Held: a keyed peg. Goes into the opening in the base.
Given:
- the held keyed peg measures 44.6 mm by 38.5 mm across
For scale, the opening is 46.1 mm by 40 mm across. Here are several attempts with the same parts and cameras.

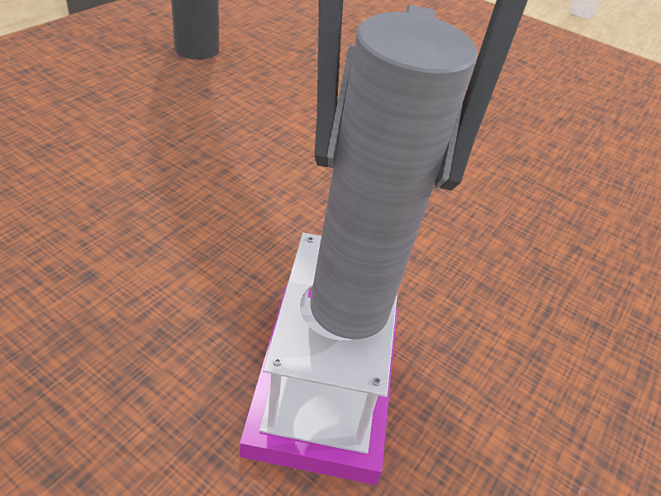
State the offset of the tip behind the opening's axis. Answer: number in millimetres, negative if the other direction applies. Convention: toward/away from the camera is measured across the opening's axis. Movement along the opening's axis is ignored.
-7.6
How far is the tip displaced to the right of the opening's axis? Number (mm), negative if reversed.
4.8
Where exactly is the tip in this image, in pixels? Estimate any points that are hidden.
(349,306)
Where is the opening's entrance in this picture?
(339,307)
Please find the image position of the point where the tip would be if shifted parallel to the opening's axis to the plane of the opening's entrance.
(346,321)

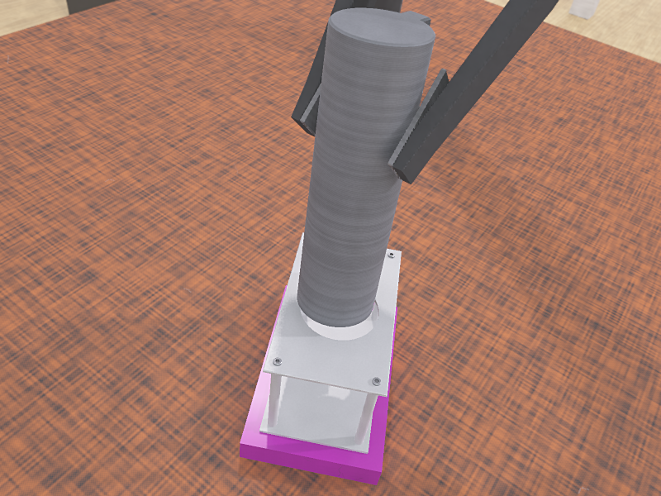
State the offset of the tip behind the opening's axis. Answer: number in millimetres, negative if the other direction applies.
1.2
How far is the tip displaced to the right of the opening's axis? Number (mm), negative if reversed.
-2.9
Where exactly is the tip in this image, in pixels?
(335,300)
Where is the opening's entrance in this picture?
(339,307)
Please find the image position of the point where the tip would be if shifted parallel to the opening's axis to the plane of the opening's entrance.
(334,305)

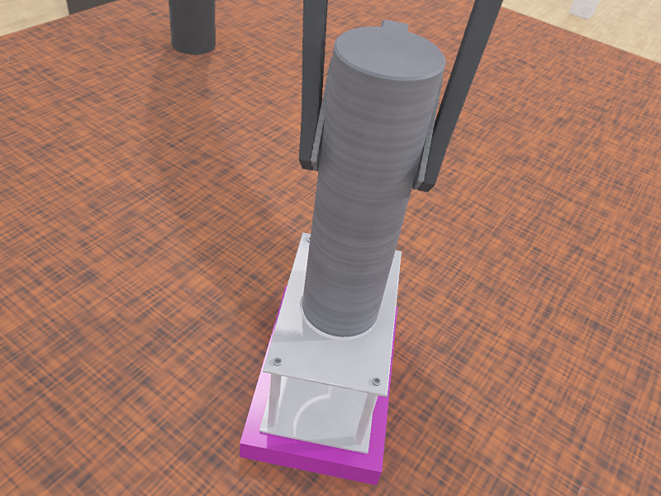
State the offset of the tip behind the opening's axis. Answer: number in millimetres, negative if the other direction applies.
0.0
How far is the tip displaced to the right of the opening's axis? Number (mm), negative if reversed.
0.3
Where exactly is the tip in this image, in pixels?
(340,307)
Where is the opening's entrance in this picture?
(339,307)
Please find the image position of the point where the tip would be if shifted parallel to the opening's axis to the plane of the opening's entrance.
(340,308)

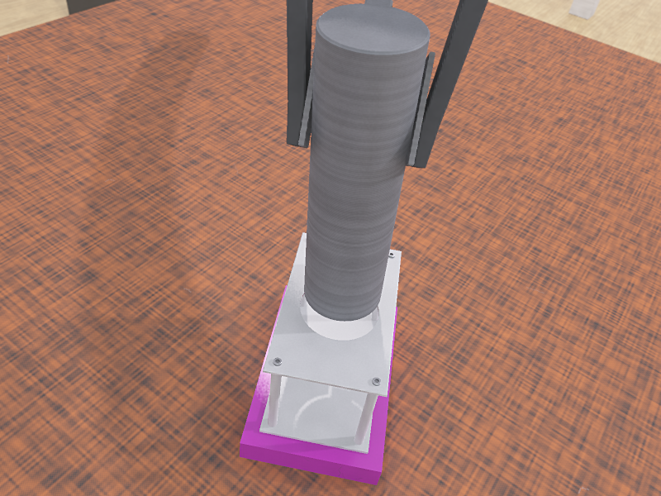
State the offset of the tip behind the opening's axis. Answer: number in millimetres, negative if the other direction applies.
4.6
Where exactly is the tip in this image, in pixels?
(342,291)
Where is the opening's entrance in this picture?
(339,307)
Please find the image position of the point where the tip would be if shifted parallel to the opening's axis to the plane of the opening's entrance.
(340,301)

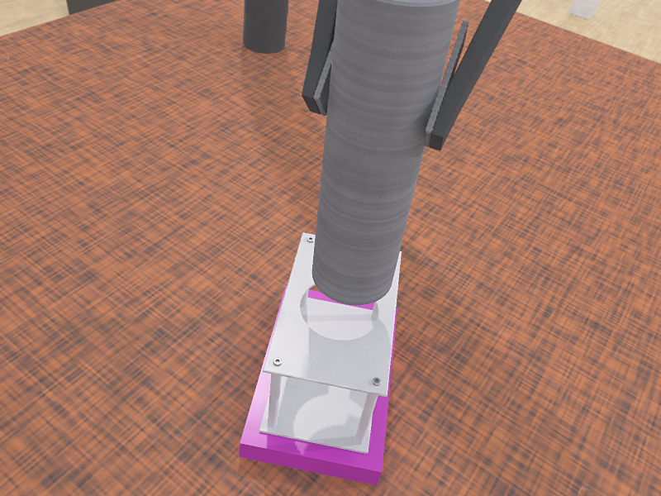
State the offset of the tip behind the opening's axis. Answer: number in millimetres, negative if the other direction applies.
0.9
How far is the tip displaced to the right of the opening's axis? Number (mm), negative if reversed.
2.9
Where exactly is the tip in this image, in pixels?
(352,275)
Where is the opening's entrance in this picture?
(339,307)
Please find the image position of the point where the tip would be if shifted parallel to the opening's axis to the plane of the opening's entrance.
(345,307)

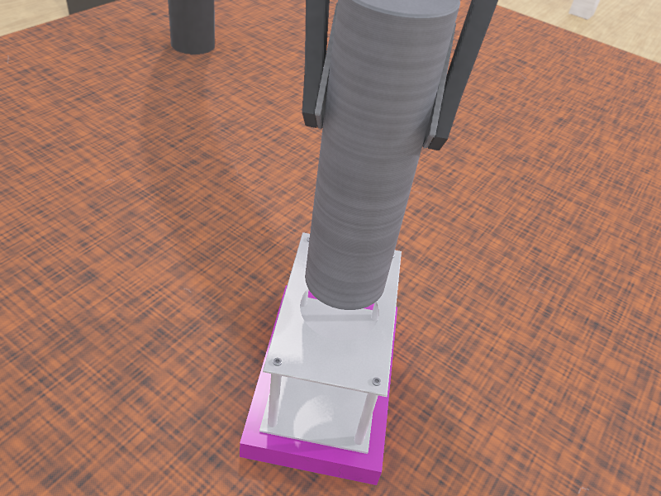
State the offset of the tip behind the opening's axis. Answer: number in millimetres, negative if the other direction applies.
0.0
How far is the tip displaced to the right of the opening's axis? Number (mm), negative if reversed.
0.0
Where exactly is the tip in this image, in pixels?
(344,279)
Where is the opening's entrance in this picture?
(339,307)
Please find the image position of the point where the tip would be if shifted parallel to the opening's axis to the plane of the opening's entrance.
(339,307)

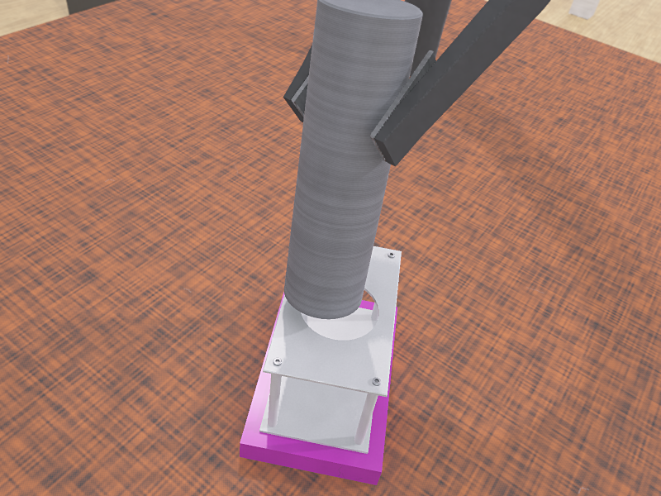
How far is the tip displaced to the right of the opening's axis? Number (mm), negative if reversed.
-9.3
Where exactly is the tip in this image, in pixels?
(322,294)
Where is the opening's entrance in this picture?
(339,307)
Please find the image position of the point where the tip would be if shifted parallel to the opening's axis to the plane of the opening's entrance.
(321,305)

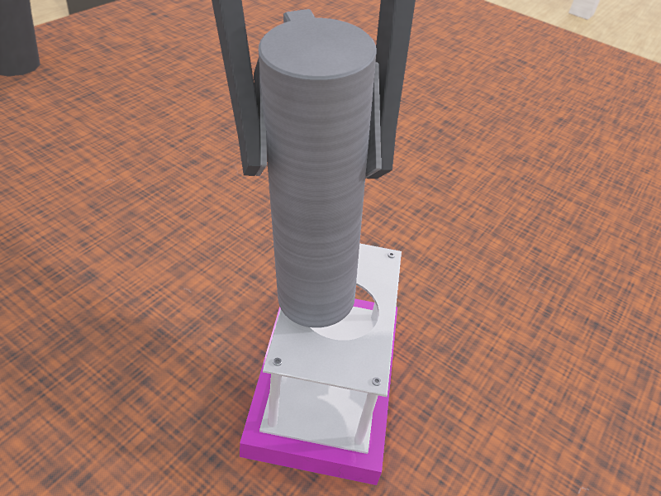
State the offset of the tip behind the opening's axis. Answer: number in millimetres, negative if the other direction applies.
1.6
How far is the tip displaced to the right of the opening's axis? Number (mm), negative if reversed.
-12.4
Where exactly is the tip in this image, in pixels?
(316,296)
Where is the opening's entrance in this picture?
(339,307)
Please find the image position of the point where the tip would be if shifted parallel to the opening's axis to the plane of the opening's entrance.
(315,301)
